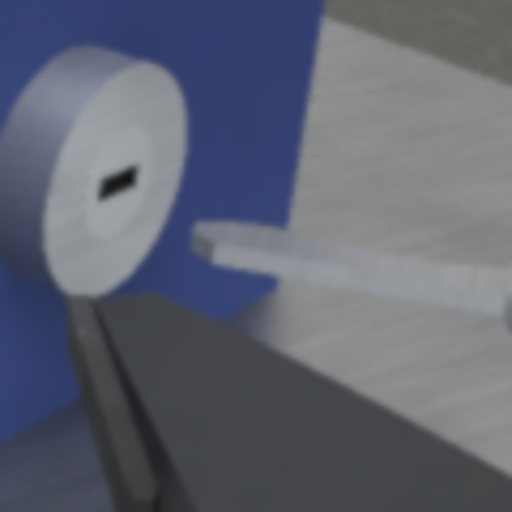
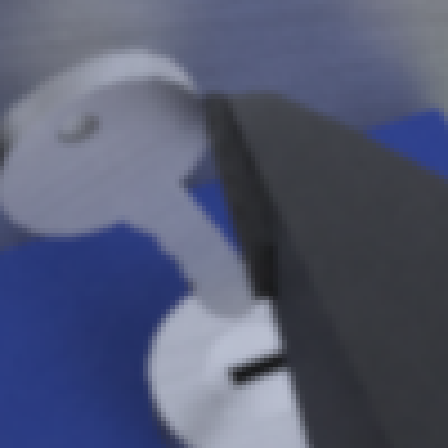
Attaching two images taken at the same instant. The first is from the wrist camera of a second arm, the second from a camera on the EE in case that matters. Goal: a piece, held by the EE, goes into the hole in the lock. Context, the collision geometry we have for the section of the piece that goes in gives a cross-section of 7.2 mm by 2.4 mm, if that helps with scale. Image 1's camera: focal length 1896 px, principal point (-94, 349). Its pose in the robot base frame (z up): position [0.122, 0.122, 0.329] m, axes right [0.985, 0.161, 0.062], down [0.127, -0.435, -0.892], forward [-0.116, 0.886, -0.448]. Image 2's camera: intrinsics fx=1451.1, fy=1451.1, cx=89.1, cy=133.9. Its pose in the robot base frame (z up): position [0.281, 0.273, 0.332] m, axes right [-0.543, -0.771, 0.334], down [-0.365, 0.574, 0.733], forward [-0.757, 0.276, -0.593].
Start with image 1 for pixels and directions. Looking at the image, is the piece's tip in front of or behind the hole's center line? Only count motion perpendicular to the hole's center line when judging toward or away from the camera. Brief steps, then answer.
Image 1: tip at (193, 236), hole at (118, 182)
Image 2: tip at (242, 307), hole at (258, 368)
Let g be the gap along the axis, d the offset away from image 1's camera, and s the offset downward in image 1
s ≈ 2.8 mm
In image 1 it looks 9.9 mm out along the axis: 0.87 g + 0.5 d = 9.9
In image 2 it looks -2.5 mm across the axis (right is positive): -1.0 d - 0.03 s = -2.5
Solving: g = 10.0 mm, d = 2.4 mm
=> behind
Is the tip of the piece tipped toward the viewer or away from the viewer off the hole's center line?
toward
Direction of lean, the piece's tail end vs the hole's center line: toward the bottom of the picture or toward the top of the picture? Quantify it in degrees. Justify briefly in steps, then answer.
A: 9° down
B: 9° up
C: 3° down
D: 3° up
Tip at (193, 236)
30 mm back along its center line: (468, 284)
If it were straight, that would be at (439, 323)
The difference has a component of 46.8 px toward the top of the picture
At about 9.57 px/mm, that's 46.8 / 9.57 = 4.9 mm
Its tail end leans asin(4.9 / 30) = 9° that way, so its tip points toward the bottom of the picture
=> B
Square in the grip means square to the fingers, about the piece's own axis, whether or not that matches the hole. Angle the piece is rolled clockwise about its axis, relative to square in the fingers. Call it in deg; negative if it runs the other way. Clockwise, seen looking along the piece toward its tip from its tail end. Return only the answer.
-20
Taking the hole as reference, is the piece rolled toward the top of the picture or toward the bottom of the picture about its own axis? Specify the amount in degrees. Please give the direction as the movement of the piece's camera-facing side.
2° down
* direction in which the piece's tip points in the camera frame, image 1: [-0.94, -0.19, 0.27]
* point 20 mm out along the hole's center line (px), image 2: (263, 286)
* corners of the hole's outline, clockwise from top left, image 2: (226, 369), (281, 349), (291, 368), (235, 388)
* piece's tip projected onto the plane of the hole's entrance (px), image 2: (240, 348)
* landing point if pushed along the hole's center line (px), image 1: (119, 209)
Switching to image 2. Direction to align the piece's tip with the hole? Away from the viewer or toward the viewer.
toward
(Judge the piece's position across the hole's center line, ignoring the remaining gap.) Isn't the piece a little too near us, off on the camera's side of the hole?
No
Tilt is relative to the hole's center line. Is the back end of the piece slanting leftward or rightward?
It slants leftward.
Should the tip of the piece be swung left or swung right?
It should be swung left.
